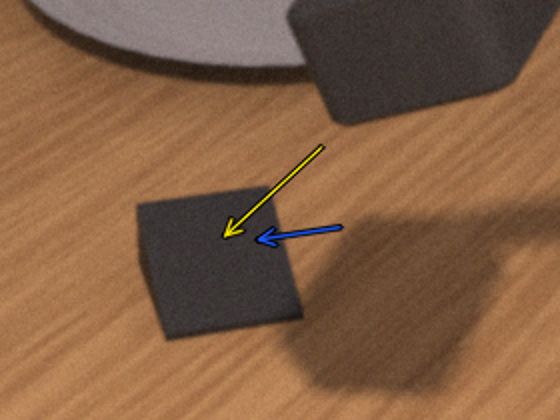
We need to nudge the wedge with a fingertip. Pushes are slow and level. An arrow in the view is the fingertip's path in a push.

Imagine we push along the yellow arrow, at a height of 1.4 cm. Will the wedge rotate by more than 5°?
Yes.
